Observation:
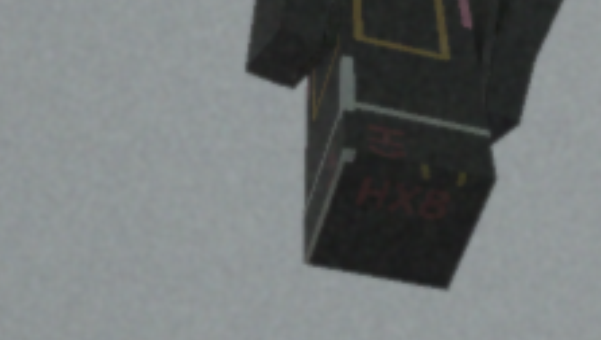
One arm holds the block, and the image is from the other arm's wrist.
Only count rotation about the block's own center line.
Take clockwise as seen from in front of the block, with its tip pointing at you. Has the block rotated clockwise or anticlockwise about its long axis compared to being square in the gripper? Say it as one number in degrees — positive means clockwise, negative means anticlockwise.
-11

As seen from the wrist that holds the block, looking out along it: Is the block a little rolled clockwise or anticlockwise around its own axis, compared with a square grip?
clockwise
